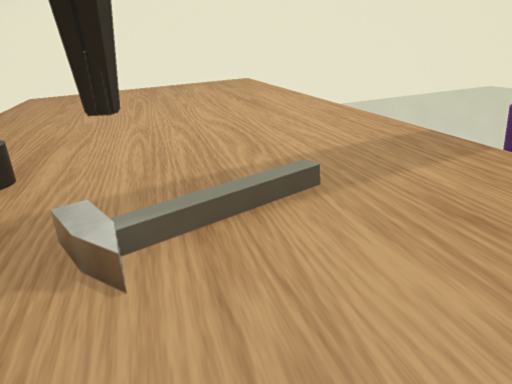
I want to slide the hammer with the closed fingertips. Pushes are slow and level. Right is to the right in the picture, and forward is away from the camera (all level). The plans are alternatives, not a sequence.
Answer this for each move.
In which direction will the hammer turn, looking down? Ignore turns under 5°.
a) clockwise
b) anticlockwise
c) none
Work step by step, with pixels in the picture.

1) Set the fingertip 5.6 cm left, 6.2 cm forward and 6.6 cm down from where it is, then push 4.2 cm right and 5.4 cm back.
Center of mass: [107, 233]
Path: [72, 201] to [106, 233]
Looking along the push, its line passes 0.1 cm left of the center of mass.
That leaves almost no lever to turn it.
Answer: c

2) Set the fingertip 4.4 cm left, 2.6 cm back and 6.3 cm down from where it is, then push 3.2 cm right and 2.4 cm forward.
Center of mass: [107, 233]
Path: [19, 263] to [103, 235]
Looking along the push, its line passes 0.2 cm left of the center of mass.
That leaves almost no lever to turn it.
Answer: c
